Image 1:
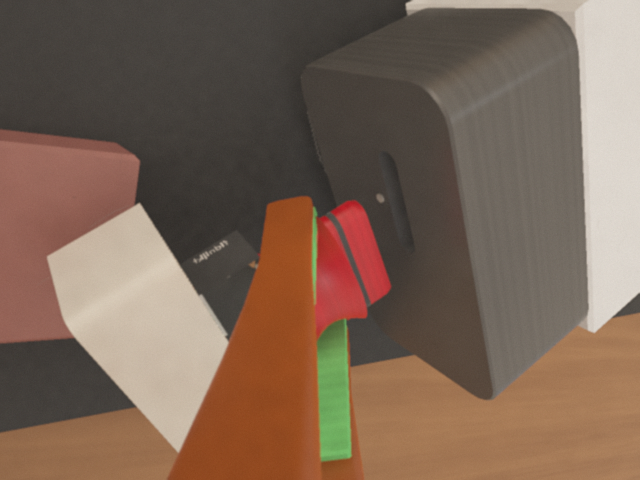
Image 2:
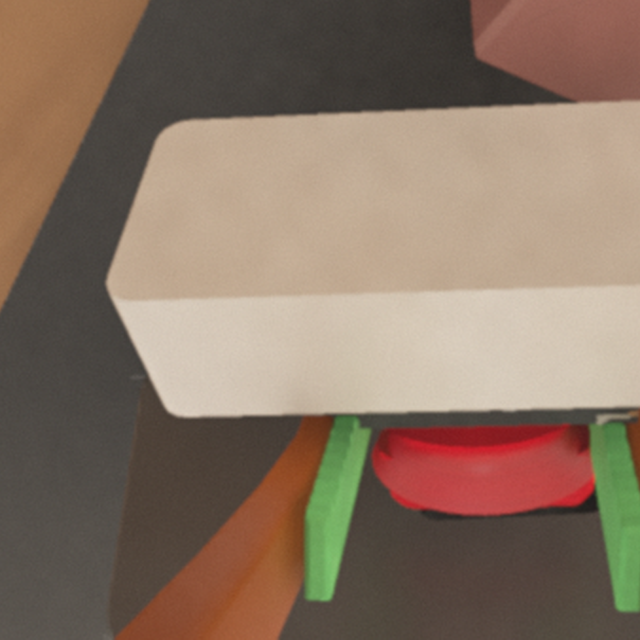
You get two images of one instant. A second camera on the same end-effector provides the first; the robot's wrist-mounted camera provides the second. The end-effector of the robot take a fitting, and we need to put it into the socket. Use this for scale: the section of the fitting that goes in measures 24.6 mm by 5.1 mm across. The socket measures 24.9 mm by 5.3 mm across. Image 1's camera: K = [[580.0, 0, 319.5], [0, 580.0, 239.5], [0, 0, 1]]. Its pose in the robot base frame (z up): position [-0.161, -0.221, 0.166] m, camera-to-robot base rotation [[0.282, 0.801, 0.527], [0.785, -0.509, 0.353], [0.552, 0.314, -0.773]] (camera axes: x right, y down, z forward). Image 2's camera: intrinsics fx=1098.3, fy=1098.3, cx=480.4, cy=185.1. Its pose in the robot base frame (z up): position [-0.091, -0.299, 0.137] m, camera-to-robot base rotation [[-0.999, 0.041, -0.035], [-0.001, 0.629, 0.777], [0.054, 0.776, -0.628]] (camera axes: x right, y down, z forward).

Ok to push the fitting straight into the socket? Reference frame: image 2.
No. Swing the fitting's rear end 6° right and 6° toward the camera, pivoting on its tip. Twist it 4° counterclockwise, as seen from its rear end. Shift the fitting 2.6 mm right and 3.7 mm away from the camera. Then guide it straight in.
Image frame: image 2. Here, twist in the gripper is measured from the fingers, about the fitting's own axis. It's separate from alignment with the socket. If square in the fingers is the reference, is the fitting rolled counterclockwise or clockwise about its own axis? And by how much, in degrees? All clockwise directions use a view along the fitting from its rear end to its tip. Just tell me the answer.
0°
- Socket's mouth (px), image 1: x=397, y=204
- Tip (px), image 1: x=372, y=246
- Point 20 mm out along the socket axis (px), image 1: x=321, y=253
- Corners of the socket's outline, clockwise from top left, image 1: x=376, y=149, x=393, y=155, x=417, y=255, x=400, y=247
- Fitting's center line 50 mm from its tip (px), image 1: x=150, y=392
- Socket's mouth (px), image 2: x=512, y=497
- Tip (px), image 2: x=492, y=488
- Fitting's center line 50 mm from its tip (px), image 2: x=451, y=196
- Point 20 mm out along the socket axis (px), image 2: x=518, y=426
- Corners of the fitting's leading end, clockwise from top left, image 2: x=399, y=473, x=586, y=469, x=588, y=505, x=396, y=508
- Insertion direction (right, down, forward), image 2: [-0.02, 0.63, 0.78]
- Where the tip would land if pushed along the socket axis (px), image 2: x=490, y=522
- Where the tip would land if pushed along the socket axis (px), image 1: x=411, y=221
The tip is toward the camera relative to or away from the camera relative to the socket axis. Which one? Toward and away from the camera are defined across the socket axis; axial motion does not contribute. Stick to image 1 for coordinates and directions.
Toward
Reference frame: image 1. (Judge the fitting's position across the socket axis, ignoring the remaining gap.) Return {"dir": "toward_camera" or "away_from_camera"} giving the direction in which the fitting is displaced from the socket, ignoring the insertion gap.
{"dir": "toward_camera"}
